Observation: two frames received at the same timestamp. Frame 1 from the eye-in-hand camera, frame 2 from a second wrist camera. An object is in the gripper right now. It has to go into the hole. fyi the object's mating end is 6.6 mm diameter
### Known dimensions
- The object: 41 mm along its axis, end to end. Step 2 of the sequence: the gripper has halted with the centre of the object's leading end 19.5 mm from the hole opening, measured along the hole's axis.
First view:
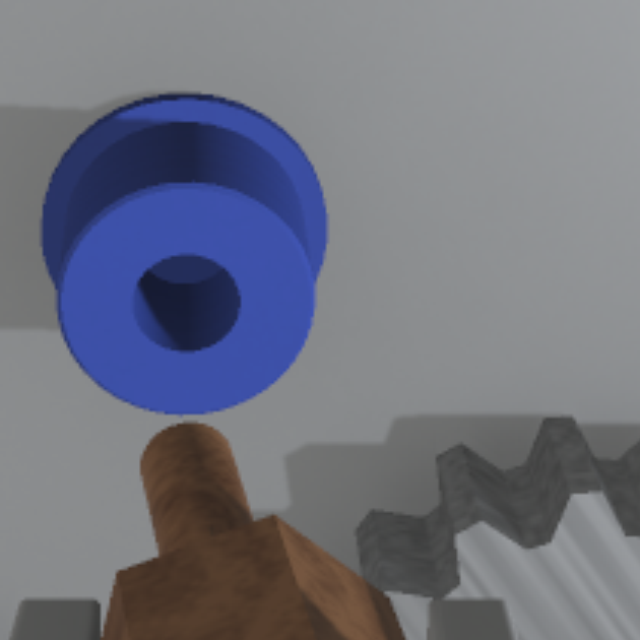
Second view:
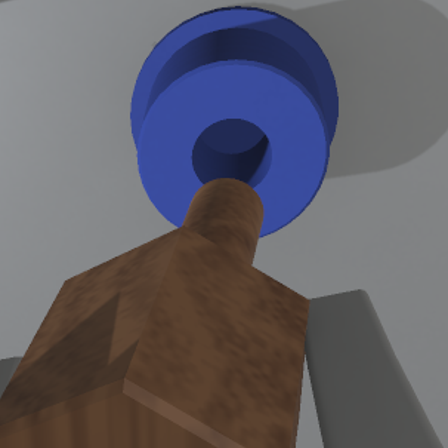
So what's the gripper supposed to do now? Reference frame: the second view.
Tilt the object's back end 7° right, pivoting on its tip. Move the object 2.5 mm farther from the camera. Then slide it straight in.
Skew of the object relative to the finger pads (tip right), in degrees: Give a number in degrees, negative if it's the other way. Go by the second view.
+10
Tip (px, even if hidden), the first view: (185, 457)
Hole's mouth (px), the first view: (186, 303)
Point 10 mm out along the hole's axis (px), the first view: (187, 362)
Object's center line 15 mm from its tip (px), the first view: (216, 576)
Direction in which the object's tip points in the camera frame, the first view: [-0.20, -0.35, 0.92]
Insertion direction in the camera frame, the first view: [-0.07, -0.36, 0.93]
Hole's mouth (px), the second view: (231, 157)
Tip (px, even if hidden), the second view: (227, 208)
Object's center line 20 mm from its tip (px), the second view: (190, 325)
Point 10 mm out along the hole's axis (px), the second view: (230, 193)
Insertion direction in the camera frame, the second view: [0.15, -0.54, 0.83]
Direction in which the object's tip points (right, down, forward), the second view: [0.27, -0.56, 0.78]
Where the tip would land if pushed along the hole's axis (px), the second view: (229, 134)
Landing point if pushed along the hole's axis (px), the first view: (183, 332)
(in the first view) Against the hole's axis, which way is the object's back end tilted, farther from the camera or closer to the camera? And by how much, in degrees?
0°
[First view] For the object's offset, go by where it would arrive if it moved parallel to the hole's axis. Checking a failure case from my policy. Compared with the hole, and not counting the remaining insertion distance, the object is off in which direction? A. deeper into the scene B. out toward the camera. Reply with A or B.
A
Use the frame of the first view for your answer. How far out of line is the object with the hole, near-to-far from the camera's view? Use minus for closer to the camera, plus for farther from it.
+2.5 mm
